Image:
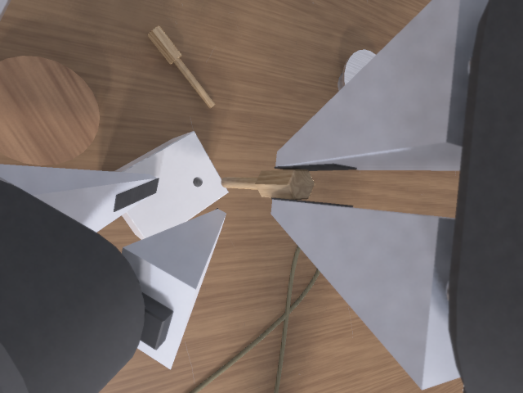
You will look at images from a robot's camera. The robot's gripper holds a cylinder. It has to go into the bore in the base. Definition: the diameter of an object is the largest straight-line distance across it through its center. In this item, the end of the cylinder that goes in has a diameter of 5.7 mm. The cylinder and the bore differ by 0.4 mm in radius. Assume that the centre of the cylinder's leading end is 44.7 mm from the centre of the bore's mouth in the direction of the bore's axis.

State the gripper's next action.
It's lined up and straight, so push it straight in.
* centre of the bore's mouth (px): (197, 181)
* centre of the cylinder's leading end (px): (225, 182)
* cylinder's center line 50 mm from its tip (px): (276, 183)
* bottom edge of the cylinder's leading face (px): (225, 187)
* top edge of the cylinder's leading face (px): (225, 177)
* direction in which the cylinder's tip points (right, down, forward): [-0.50, -0.05, 0.86]
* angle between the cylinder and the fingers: 0 deg
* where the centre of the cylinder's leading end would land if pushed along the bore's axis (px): (197, 181)
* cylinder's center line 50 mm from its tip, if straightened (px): (276, 183)
